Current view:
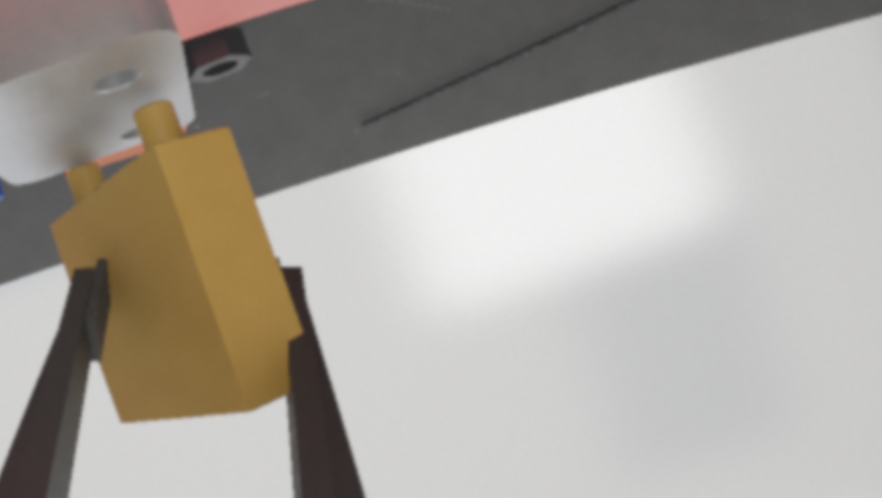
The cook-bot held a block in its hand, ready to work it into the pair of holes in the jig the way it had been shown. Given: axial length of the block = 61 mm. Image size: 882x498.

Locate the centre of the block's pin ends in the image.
x=113, y=139

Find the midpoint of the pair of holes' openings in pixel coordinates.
x=129, y=109

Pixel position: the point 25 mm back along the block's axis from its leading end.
x=151, y=247

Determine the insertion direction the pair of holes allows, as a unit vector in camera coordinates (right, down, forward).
[-0.33, -0.94, 0.03]

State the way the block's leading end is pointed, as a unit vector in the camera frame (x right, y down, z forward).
[-0.34, -0.94, -0.02]

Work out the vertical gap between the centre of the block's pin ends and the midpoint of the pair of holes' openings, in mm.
1.1

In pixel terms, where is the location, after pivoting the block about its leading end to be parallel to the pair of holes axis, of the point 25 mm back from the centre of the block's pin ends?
x=150, y=247

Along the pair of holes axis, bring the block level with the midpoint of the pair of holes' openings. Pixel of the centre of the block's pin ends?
x=111, y=135

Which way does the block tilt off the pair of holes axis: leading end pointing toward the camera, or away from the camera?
Toward

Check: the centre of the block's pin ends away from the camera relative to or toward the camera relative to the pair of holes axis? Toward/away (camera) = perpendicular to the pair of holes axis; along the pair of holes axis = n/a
Away

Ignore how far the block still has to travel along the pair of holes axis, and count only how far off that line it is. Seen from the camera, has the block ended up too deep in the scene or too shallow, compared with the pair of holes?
Too deep

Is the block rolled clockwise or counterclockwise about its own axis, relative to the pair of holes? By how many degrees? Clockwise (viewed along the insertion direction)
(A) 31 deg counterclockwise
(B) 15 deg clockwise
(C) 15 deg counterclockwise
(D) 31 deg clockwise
D

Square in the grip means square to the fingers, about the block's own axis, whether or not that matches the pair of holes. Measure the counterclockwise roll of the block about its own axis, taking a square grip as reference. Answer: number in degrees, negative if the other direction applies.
-32

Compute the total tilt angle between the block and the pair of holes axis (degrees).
3
